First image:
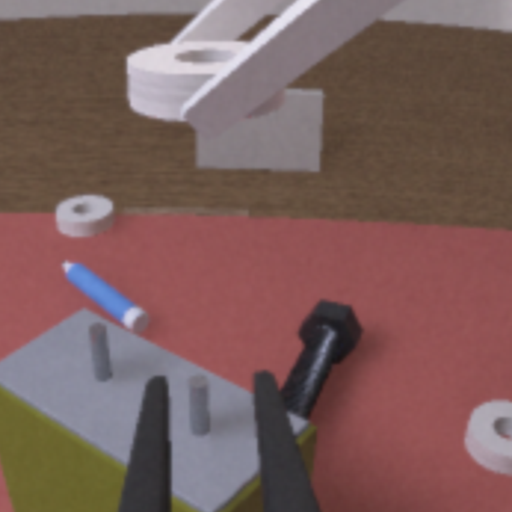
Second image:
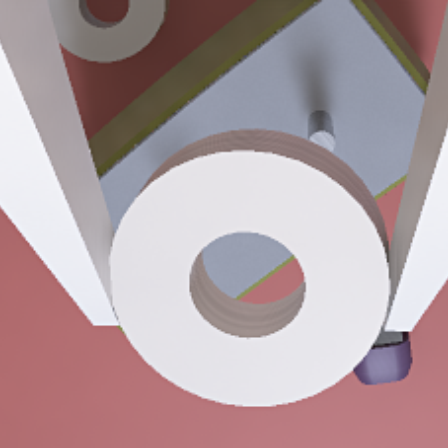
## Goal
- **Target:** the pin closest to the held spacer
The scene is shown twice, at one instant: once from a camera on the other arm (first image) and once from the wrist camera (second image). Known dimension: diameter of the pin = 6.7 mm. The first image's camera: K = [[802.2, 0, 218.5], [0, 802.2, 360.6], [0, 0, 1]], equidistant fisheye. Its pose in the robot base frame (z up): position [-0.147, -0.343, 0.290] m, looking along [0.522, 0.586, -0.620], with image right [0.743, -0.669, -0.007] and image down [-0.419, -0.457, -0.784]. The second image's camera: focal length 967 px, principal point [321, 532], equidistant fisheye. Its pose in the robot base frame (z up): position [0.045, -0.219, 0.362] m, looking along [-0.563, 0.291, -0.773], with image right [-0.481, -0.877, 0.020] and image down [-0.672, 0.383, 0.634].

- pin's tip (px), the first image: [198, 381]
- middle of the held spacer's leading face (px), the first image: [207, 99]
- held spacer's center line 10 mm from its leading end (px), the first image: [207, 65]
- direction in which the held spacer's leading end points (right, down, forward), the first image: [0.02, 0.83, 0.56]
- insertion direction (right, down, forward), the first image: [0.01, 0.78, 0.62]
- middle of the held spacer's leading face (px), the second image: [256, 254]
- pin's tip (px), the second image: [321, 143]
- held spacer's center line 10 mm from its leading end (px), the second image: [249, 279]
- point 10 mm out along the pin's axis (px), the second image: [322, 155]
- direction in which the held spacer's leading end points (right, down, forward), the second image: [0.05, -0.63, 0.78]
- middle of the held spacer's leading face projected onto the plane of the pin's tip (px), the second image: [270, 117]
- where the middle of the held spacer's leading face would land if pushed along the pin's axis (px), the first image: [211, 354]

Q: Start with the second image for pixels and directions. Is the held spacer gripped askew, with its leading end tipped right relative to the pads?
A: yes

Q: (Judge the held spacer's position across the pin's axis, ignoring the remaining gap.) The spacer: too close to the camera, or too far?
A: Too close

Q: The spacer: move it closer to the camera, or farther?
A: Farther

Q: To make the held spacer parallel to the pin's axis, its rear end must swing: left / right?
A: right

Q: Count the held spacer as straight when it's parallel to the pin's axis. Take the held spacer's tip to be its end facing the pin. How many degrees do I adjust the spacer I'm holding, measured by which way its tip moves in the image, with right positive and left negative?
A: -4°

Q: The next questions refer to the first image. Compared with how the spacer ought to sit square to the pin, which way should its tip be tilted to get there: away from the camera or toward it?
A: Away from the camera

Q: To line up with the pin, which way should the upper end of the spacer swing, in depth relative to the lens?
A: Toward the lens

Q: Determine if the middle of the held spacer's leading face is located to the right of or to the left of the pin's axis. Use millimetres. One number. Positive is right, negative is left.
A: 4.5

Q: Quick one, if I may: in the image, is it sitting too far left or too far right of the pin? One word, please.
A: right

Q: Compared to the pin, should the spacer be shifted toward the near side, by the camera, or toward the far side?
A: Toward the near side, 13.7 mm.

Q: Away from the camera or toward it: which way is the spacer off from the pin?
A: away
